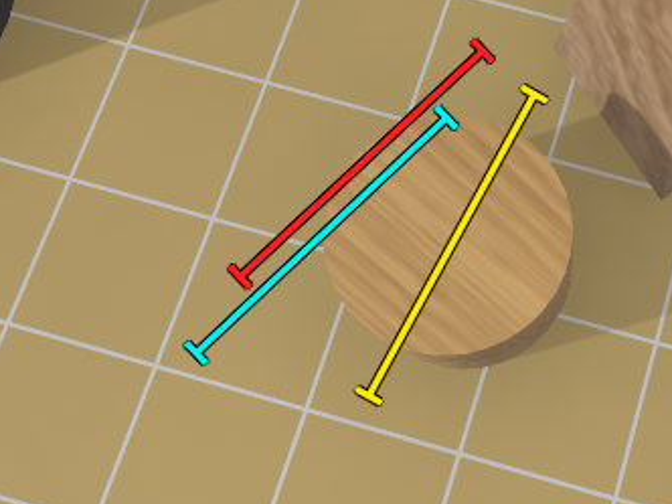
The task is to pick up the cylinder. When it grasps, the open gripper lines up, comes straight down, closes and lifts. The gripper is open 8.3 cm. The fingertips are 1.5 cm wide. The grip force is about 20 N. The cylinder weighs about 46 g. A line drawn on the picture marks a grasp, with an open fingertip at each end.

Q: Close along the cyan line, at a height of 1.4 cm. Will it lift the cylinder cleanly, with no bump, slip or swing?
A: No.
